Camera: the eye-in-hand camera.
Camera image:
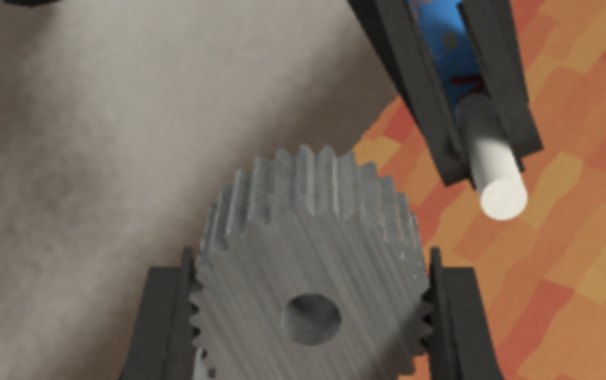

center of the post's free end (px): [503, 199]
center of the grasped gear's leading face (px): [311, 246]
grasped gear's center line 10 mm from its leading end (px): [311, 282]
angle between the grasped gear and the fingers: 10 deg
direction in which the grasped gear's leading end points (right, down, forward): [-0.01, -0.44, 0.90]
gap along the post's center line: 12.1 mm
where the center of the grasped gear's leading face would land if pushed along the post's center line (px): [311, 203]
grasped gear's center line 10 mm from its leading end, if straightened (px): [311, 287]
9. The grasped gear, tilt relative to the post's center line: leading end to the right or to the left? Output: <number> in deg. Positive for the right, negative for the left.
-1
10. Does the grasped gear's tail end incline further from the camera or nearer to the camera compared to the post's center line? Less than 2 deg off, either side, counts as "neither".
nearer
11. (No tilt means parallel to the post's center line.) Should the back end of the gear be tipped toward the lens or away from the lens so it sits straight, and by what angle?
Away from the lens, 4°
